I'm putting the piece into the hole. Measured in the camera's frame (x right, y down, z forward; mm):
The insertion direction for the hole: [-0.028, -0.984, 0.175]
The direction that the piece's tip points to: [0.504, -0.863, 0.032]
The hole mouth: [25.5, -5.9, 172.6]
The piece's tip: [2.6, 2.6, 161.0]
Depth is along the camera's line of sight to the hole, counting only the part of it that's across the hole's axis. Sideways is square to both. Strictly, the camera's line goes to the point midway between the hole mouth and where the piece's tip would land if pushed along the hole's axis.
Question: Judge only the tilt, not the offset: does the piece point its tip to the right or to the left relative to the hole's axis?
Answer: right

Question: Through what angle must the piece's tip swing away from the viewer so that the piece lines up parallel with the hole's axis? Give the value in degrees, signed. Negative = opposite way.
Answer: 5

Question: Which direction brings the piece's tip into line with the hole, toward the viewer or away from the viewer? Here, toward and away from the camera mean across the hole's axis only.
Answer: away

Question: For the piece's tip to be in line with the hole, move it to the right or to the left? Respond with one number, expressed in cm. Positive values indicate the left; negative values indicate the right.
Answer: -2.2
